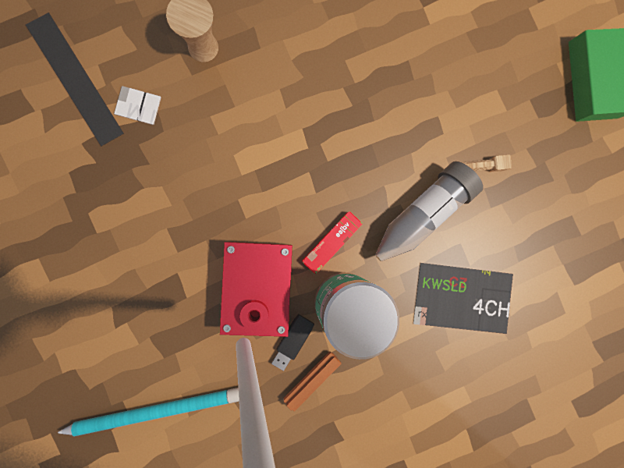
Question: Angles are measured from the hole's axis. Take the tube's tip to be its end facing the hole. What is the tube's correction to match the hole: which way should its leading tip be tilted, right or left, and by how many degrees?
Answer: Right, 8 degrees
